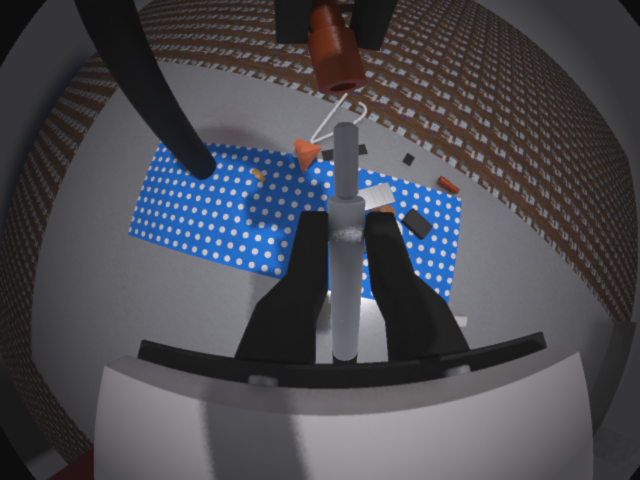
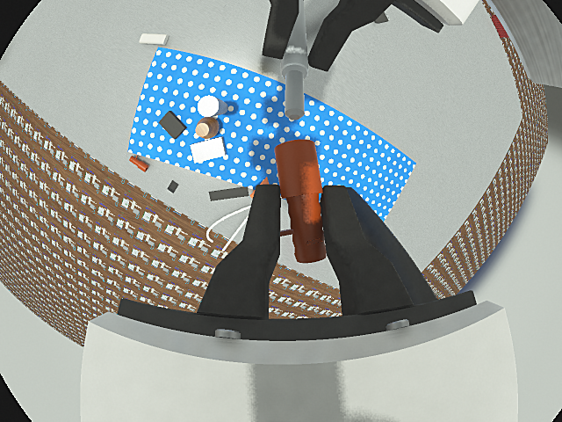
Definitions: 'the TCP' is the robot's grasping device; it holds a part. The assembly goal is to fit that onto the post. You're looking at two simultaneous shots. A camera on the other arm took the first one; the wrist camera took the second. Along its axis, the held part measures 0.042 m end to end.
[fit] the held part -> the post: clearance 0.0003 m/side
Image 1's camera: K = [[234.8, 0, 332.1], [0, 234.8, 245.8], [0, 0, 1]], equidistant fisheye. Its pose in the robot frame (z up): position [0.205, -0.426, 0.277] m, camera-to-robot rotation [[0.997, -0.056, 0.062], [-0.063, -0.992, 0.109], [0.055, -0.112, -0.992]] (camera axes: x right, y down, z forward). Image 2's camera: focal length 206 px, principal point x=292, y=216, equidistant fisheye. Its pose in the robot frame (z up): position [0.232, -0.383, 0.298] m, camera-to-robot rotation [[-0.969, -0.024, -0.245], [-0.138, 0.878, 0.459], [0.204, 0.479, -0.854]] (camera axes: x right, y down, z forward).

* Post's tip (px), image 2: x=294, y=117
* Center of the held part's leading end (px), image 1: x=343, y=87
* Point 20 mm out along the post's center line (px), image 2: x=294, y=165

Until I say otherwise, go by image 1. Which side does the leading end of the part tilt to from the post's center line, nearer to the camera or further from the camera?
Nearer

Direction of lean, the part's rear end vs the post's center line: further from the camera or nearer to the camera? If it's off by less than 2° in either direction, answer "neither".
Further

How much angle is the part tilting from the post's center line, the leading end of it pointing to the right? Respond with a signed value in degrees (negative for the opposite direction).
11
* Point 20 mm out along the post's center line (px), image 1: x=344, y=61
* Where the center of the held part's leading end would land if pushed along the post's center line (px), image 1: x=343, y=122
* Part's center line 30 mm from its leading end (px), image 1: x=322, y=12
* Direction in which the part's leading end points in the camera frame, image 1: [0.21, 0.91, 0.37]
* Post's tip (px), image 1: x=345, y=122
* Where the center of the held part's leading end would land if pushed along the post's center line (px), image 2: x=294, y=119
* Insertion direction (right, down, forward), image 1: [0.02, 0.89, 0.45]
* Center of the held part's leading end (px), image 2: x=294, y=145
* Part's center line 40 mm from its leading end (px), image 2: x=310, y=252
